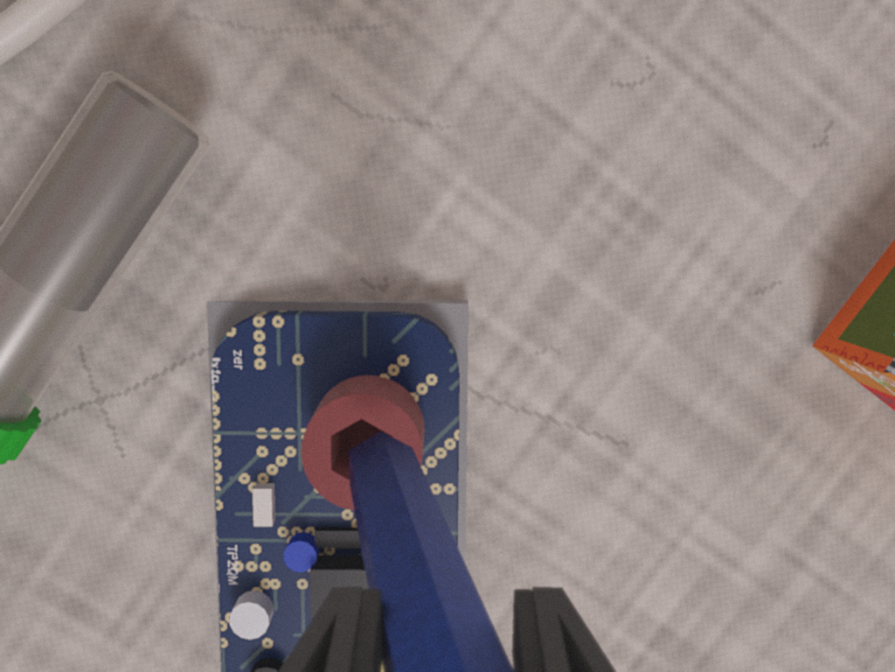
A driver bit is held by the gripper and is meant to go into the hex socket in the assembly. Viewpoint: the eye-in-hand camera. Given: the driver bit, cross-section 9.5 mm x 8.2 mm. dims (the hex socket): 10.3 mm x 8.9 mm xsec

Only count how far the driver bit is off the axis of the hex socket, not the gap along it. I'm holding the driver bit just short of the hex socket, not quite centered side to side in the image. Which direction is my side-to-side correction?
Leftward.
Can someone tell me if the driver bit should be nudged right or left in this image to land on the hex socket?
It should be nudged left.
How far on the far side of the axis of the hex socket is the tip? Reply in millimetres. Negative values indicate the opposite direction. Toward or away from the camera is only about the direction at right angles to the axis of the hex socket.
-3
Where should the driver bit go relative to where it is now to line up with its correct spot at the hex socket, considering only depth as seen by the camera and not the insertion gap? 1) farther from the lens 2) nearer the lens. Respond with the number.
1
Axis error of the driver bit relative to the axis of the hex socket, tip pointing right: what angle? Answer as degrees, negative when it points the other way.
-8.7
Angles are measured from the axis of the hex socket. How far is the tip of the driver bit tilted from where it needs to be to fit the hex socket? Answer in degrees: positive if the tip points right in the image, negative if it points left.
-8.7°
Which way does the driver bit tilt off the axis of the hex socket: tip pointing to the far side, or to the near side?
far side
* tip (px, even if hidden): [380, 465]
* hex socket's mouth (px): [361, 453]
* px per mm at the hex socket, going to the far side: 6.7
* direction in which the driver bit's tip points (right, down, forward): [-0.16, -0.15, 0.97]
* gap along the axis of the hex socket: 12 mm
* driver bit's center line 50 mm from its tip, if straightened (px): [334, 667]
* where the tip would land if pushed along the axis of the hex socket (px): [386, 438]
